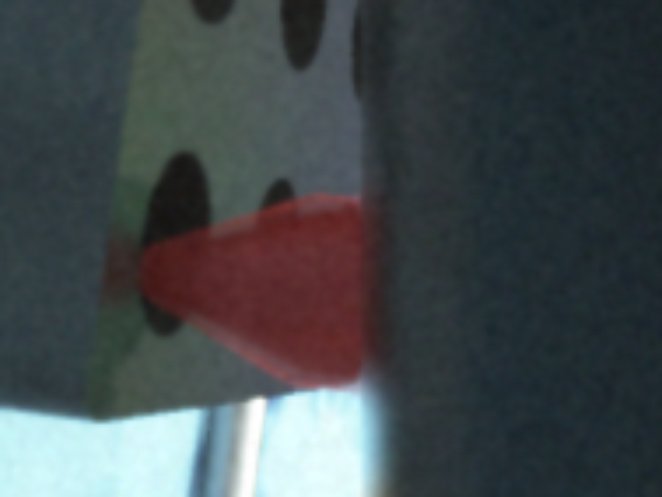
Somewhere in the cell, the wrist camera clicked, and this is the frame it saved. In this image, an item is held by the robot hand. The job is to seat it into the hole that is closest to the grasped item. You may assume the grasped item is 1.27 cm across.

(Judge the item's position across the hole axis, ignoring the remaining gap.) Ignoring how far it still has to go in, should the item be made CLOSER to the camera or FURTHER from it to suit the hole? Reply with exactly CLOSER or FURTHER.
FURTHER
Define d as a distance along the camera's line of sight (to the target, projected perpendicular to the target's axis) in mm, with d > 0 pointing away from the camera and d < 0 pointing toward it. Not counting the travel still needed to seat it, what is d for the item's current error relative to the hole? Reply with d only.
-5.3
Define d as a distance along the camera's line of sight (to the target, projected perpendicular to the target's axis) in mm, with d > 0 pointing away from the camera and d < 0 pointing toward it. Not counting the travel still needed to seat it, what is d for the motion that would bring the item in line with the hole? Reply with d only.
5.3
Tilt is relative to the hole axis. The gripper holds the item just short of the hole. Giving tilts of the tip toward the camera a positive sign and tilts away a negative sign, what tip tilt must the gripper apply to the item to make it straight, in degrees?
-2°
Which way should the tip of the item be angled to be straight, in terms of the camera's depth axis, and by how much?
Away from the camera, 2°
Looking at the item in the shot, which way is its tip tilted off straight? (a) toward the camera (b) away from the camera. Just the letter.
a
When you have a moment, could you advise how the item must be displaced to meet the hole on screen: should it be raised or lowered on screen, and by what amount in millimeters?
Raised, 2.1 mm
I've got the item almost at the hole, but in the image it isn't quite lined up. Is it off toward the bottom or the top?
bottom
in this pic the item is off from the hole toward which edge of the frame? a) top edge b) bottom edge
b
